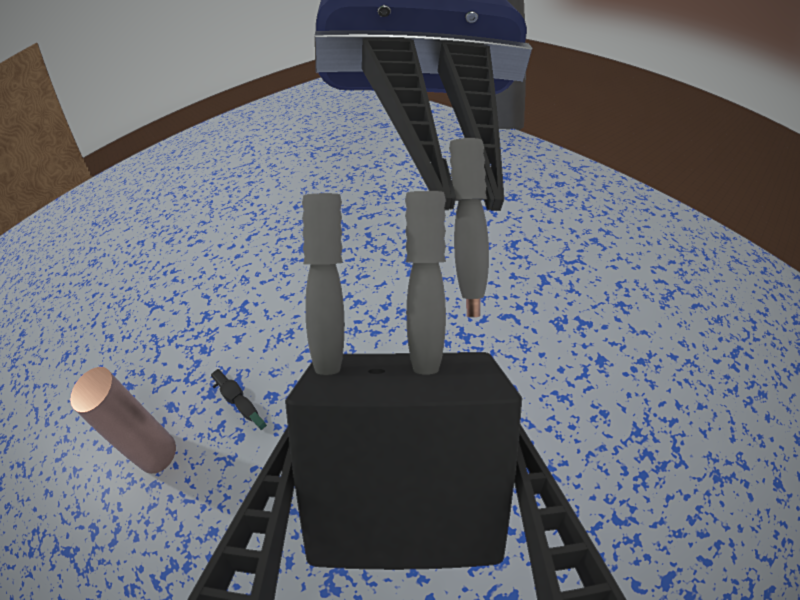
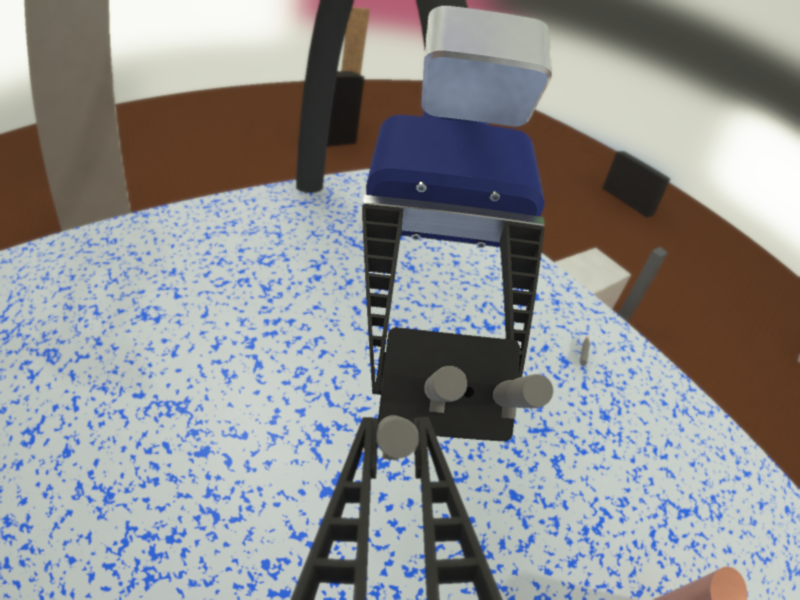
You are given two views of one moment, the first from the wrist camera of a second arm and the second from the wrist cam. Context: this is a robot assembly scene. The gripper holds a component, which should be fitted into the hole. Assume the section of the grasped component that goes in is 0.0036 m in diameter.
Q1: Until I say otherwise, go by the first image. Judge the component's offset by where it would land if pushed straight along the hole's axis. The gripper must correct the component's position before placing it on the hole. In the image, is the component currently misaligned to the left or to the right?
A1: To the right
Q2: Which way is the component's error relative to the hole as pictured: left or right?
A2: Right
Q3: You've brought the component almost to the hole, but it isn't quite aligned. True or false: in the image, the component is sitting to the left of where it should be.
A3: False
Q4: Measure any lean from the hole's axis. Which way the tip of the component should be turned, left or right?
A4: It should be turned to the left.
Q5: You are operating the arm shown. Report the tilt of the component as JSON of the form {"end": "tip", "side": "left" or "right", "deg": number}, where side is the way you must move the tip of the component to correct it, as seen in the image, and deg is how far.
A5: {"end": "tip", "side": "left", "deg": 2}
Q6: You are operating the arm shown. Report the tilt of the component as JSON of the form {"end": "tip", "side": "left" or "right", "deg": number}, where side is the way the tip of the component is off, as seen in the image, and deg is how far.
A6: {"end": "tip", "side": "right", "deg": 2}
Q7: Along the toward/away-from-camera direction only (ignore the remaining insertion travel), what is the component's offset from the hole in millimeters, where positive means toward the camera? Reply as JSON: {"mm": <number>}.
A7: {"mm": -15.5}
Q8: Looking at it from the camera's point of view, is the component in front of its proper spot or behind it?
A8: behind
